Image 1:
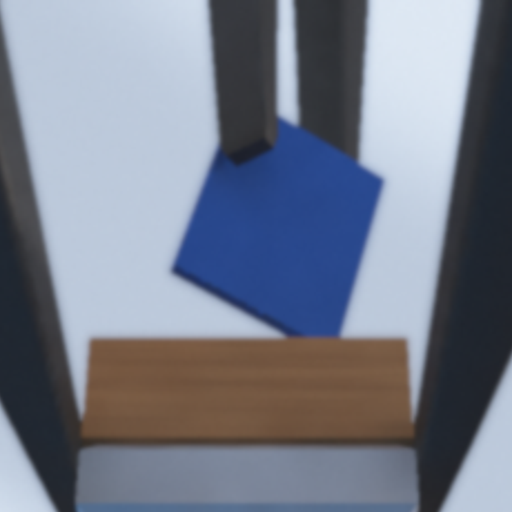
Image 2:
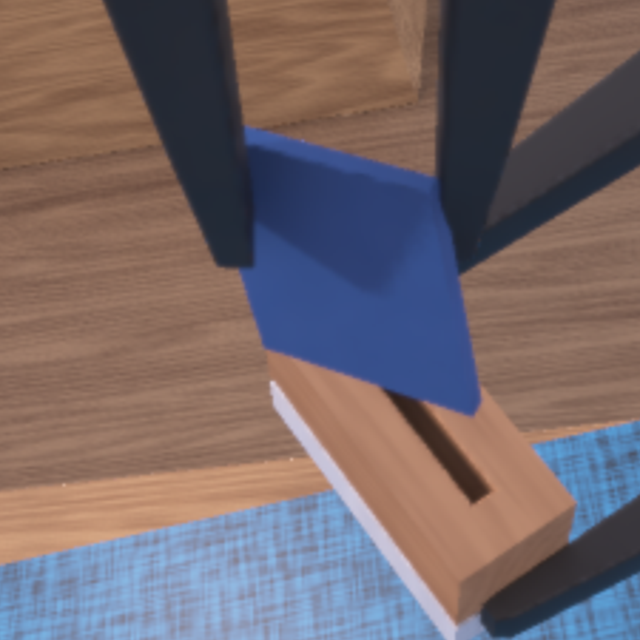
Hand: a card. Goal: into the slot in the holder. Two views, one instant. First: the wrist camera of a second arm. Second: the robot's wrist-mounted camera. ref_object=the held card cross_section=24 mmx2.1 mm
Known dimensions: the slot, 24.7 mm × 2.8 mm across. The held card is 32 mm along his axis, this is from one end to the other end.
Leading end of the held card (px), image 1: (253, 314)
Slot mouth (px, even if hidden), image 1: (249, 376)
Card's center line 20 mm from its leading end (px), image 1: (290, 201)
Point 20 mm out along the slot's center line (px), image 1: (250, 248)
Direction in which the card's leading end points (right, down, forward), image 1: [-0.25, 0.84, -0.49]
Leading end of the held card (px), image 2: (370, 375)
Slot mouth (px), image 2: (414, 408)
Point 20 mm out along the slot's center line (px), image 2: (415, 321)
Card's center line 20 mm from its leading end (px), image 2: (336, 243)
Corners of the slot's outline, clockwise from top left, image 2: (338, 332), (359, 319), (494, 489), (472, 503)
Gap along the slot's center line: 13.6 mm
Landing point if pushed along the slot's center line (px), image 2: (372, 431)
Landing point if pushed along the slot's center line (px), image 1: (252, 401)
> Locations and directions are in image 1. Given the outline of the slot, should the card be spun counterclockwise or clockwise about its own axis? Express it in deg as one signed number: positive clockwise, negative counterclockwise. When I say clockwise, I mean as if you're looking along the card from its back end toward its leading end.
+28.1
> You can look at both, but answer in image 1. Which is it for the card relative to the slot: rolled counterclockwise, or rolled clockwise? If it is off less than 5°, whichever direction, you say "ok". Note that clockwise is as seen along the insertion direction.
Counterclockwise
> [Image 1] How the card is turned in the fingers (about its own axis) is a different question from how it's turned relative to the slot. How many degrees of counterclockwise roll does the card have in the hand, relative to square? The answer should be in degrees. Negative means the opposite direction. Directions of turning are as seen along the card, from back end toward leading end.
-29.3
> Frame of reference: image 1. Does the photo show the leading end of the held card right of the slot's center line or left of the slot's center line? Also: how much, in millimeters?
Right, 0.5 mm
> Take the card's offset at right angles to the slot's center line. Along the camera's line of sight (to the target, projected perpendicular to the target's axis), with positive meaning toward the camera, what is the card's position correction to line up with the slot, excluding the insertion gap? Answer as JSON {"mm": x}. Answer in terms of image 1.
{"mm": 5.3}
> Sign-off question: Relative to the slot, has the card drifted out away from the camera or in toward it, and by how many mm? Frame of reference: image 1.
Out away from the camera, 5.3 mm
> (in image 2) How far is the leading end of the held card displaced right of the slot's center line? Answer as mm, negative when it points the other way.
-4.5
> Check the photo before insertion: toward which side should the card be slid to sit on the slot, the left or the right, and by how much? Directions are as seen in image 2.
The right, 4.5 mm
